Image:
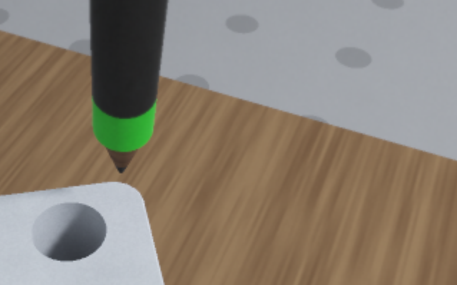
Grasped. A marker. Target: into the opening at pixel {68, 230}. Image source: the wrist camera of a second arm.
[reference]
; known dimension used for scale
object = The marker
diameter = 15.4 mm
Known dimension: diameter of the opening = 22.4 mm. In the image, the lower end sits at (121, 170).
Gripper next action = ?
Tilt the marker's top 12.7° away from the viewer, pivoting on its lower end. Move the marker 16.3 mm to the left and 6.8 mm toward the viewer. Then push it straight in.
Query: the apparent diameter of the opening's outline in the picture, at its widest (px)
75 px
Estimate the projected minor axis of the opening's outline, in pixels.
58 px
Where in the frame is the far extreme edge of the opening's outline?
(67, 202)
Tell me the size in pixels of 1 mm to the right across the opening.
3.4
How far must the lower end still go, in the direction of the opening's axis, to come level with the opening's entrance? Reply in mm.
16.8 mm
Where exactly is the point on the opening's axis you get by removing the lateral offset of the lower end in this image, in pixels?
(64, 192)
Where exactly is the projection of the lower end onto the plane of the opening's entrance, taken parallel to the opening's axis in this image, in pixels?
(121, 209)
